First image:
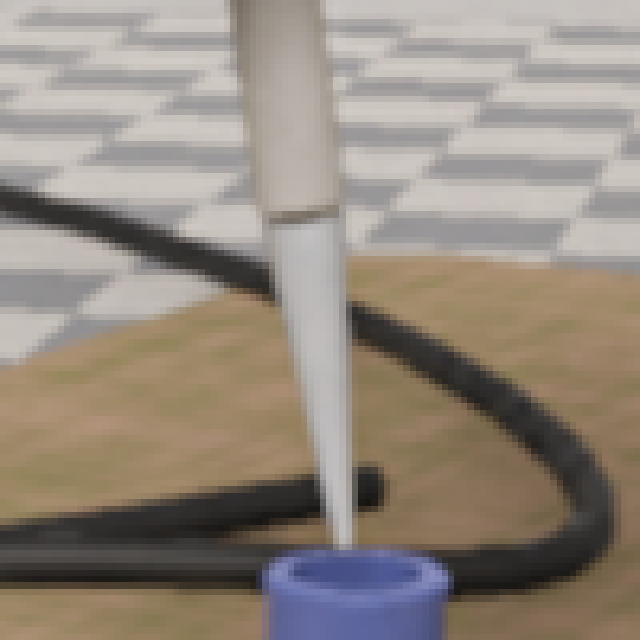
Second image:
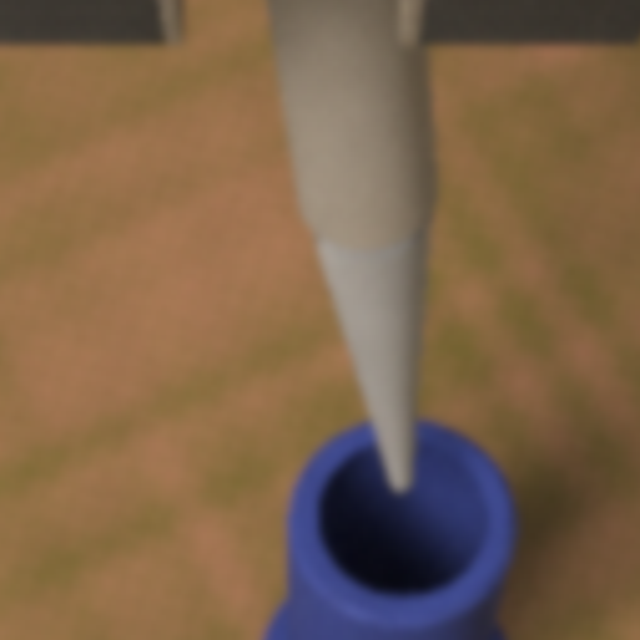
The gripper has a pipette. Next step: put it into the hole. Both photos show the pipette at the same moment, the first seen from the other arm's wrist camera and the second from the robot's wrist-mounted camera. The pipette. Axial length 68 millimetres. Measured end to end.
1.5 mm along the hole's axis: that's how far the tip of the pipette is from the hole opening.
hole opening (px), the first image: (356, 572)
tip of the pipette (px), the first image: (344, 546)
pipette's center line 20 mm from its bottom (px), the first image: (307, 256)
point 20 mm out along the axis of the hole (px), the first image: (364, 281)
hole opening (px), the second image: (402, 517)
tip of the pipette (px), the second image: (402, 480)
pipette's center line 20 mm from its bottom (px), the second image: (374, 244)
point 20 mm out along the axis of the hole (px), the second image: (424, 328)
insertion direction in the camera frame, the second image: [0.00, 0.29, 0.96]
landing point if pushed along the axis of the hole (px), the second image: (400, 493)
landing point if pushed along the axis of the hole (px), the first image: (343, 567)
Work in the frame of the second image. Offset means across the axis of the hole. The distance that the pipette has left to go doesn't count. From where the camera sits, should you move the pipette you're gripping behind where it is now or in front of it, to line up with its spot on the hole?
In front
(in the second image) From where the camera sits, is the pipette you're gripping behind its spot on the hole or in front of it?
Behind
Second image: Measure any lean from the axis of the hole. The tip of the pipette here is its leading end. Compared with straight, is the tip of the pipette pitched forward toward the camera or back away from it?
The tip is pitched forward toward the camera.
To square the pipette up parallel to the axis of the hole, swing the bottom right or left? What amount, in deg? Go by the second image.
left, 6.9°
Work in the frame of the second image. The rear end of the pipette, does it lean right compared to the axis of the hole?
no
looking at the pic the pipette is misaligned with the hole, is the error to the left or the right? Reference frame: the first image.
to the left
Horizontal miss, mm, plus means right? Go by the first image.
-0.9 mm
